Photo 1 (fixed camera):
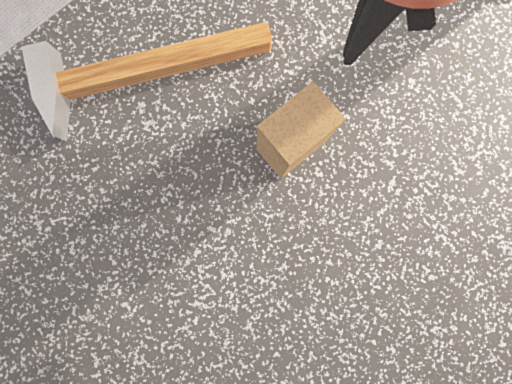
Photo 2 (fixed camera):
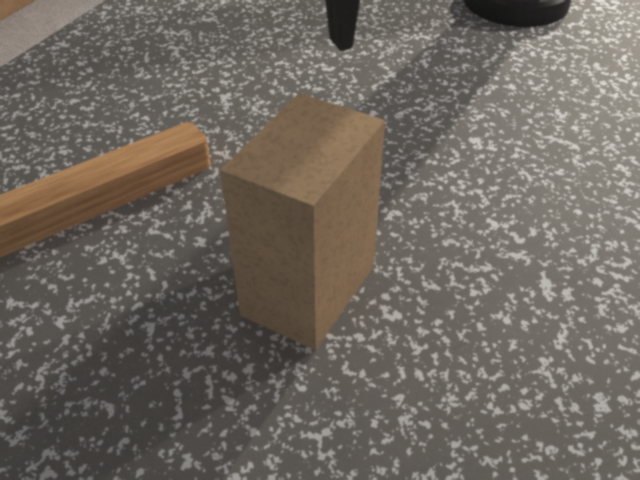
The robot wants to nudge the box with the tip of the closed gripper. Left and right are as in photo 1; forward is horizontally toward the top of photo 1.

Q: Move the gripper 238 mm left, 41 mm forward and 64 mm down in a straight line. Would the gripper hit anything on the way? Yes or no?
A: No
